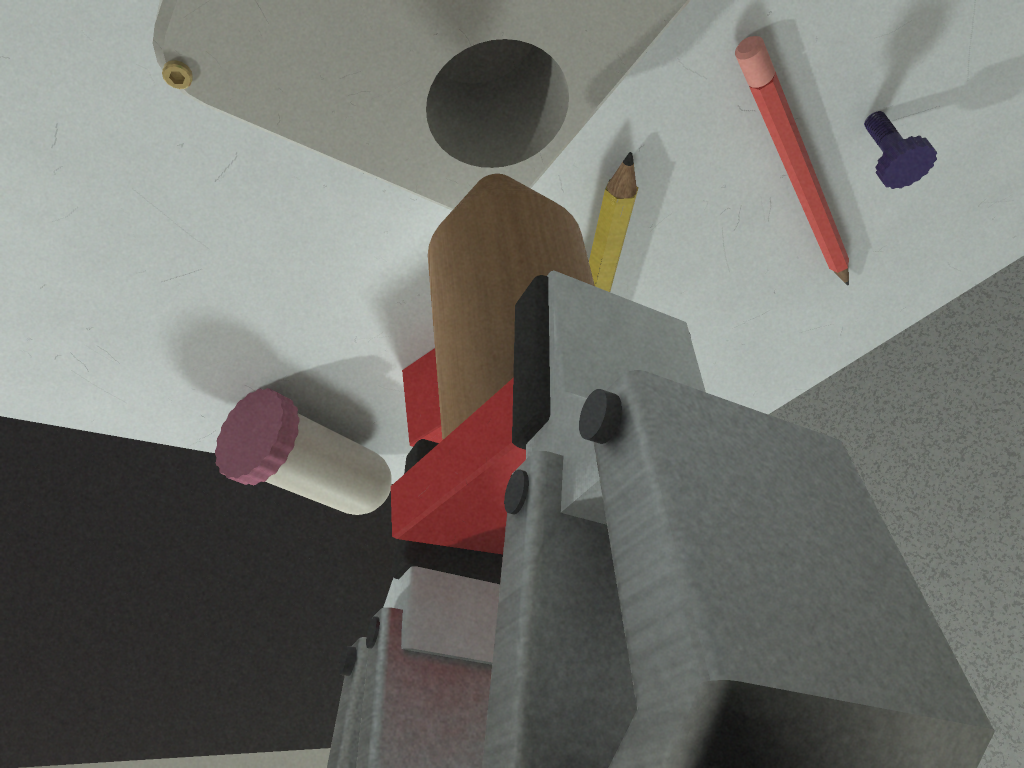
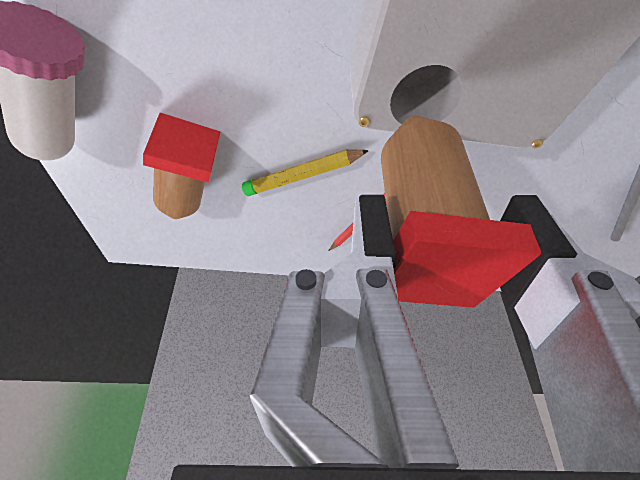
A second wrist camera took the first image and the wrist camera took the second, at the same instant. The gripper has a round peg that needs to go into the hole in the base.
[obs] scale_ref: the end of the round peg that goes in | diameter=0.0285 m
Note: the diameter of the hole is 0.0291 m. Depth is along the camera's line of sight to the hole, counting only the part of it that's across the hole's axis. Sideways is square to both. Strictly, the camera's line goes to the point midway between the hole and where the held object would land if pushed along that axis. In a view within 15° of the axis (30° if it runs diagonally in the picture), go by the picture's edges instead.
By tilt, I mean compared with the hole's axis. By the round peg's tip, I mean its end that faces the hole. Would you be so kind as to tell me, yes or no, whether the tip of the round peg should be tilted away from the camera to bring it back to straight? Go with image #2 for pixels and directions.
No
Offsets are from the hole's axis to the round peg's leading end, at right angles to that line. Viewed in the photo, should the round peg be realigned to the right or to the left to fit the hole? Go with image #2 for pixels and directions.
Right
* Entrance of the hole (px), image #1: (498, 108)
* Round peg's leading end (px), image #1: (495, 190)
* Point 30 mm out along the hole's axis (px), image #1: (524, 210)
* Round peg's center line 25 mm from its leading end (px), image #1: (511, 286)
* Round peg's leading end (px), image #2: (413, 125)
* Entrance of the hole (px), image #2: (425, 99)
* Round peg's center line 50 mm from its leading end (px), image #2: (437, 226)
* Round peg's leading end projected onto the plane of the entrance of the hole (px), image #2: (407, 99)
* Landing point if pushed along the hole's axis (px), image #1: (483, 138)
